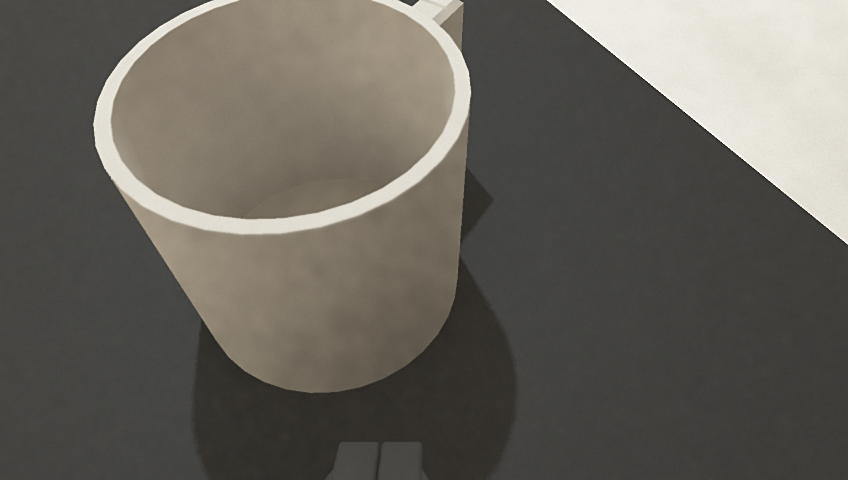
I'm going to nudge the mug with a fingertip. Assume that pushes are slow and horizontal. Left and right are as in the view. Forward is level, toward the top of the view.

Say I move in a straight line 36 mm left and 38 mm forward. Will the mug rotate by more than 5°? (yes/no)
yes

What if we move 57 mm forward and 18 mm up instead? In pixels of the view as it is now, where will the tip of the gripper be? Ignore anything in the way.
(386, 198)
